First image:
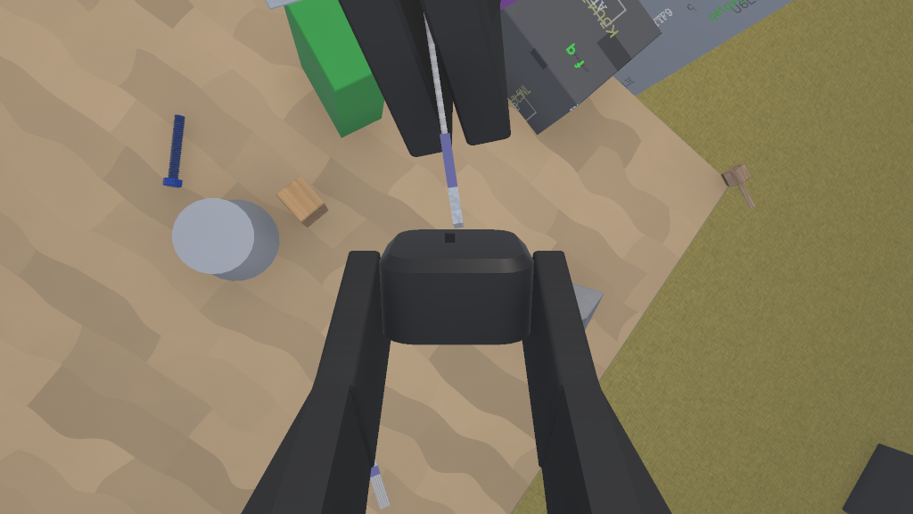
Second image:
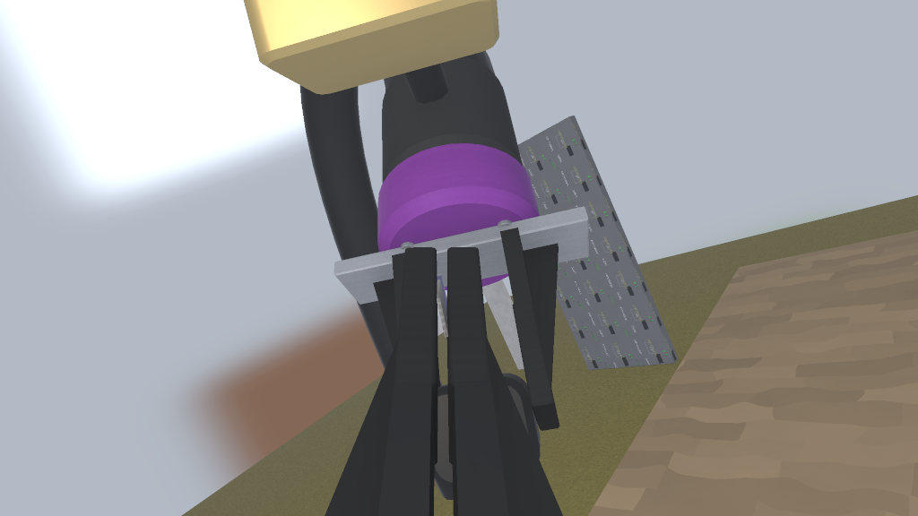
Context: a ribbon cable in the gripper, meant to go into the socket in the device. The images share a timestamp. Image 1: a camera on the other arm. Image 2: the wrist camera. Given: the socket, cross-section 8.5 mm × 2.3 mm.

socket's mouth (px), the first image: (449, 236)
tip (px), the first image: (458, 225)
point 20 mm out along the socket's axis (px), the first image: (448, 138)
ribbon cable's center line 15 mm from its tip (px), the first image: (439, 99)
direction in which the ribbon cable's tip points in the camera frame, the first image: [0.15, 0.99, -0.01]
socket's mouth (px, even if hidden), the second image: (487, 450)
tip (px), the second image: (442, 287)
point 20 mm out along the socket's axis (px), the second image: (476, 471)
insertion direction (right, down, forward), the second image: [0.17, 0.17, 0.97]
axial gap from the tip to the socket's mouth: 12 mm
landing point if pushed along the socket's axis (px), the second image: (451, 292)
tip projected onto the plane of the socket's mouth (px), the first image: (458, 322)

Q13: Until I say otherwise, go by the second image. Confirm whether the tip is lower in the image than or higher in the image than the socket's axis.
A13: higher

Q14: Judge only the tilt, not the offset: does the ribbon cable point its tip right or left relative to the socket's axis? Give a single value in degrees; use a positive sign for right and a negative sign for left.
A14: -12

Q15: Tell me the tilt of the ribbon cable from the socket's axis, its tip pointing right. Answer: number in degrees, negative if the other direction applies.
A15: -12

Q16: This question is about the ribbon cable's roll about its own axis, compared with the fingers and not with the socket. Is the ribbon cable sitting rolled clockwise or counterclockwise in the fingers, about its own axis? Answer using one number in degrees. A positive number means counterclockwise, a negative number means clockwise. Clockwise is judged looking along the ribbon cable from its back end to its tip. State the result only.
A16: 12

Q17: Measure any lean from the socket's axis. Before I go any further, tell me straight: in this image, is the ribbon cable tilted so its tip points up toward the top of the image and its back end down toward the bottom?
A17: Yes

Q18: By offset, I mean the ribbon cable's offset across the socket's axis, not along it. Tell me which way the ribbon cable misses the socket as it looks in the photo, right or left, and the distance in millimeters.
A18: Left, 9 millimeters

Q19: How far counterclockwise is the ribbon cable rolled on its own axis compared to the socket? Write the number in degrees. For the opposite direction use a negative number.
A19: 0

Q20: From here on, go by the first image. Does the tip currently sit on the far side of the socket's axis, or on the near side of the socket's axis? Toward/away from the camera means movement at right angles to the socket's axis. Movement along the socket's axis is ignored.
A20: near side

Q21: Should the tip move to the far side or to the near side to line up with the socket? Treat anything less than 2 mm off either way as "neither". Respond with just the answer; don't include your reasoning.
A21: far side
